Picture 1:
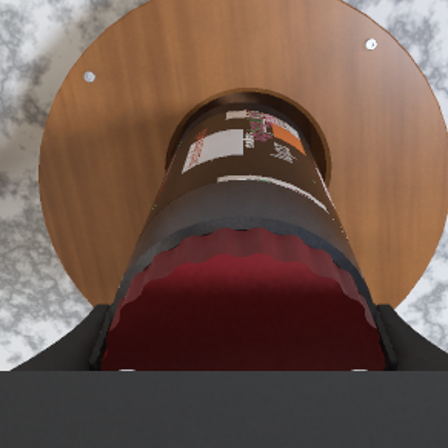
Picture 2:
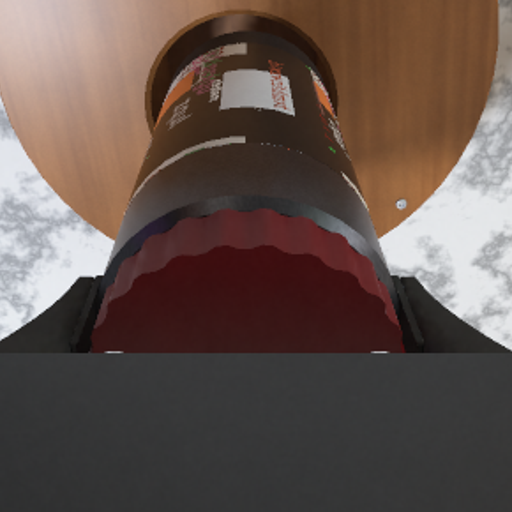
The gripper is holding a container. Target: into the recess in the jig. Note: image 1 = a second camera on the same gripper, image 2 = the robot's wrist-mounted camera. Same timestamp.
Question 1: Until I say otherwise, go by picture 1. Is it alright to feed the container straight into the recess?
Yes. It's lined up and straight, so push it straight in.
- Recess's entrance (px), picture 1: (248, 172)
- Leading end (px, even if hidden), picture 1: (243, 170)
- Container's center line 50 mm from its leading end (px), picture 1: (243, 213)
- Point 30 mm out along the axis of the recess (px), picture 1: (248, 195)
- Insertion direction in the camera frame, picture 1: [0.00, -0.40, 0.92]
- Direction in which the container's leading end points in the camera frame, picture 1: [0.00, -0.40, 0.92]
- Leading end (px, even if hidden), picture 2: (247, 110)
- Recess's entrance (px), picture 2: (241, 108)
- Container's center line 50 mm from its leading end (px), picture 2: (247, 166)
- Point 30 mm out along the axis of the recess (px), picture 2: (240, 138)
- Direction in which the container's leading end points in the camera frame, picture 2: [0.00, -0.46, 0.89]
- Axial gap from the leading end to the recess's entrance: 0.2 mm
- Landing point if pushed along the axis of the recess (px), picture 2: (247, 109)
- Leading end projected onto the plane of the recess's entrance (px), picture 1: (243, 170)
